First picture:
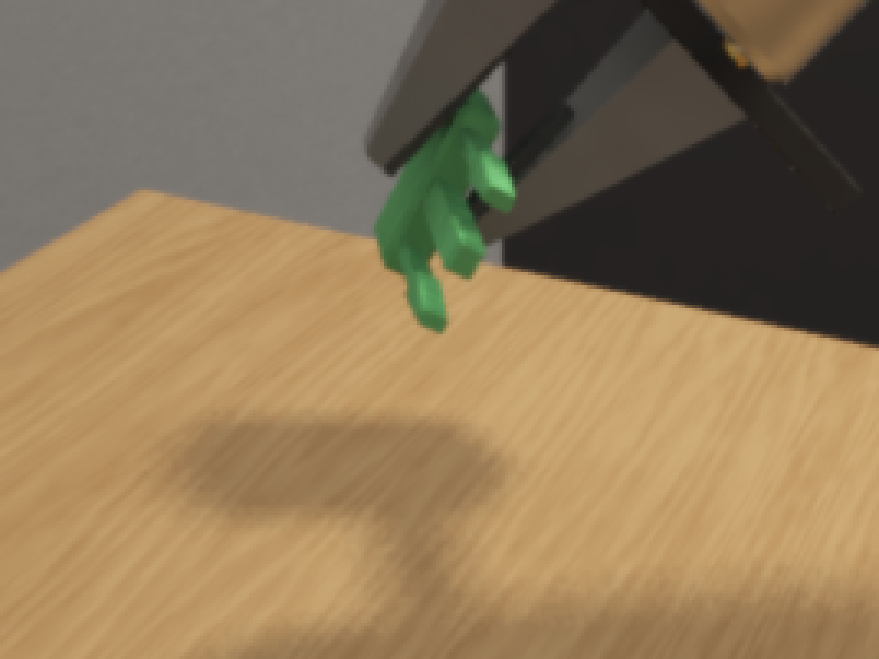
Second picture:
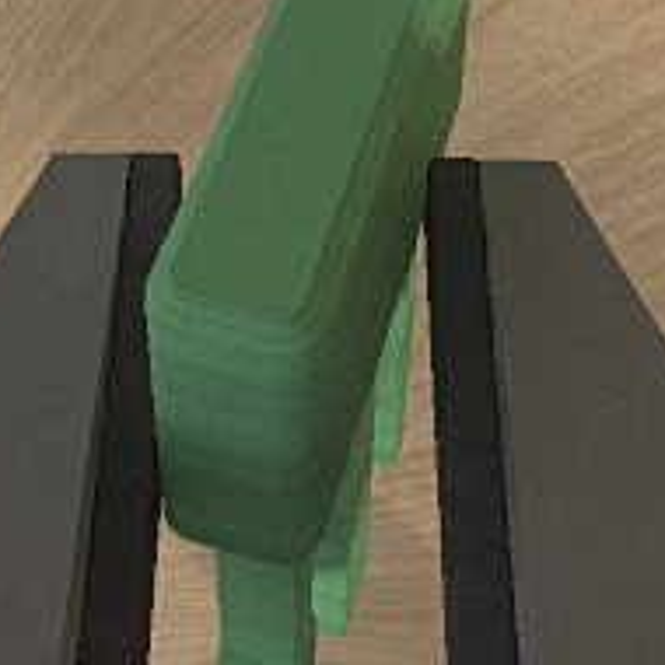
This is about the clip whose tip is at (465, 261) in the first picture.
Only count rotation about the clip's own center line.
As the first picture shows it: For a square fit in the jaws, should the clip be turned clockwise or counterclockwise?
clockwise

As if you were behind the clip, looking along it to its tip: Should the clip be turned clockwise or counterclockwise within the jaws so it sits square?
counterclockwise

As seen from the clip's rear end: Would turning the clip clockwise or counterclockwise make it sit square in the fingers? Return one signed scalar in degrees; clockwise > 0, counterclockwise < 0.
-16.0
